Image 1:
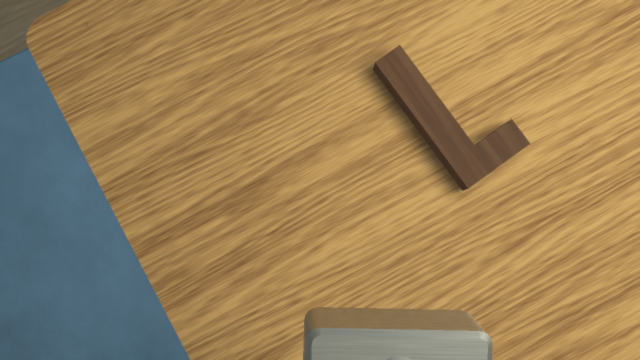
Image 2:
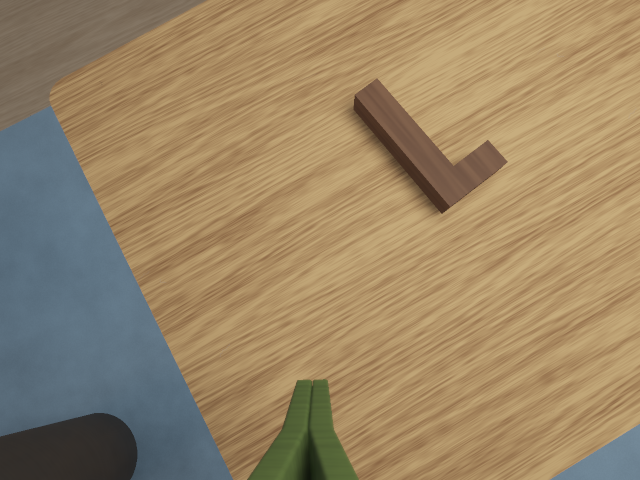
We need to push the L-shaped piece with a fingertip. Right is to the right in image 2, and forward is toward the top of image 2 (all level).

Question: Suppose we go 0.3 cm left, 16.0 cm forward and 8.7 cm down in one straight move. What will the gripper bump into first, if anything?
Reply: Nothing
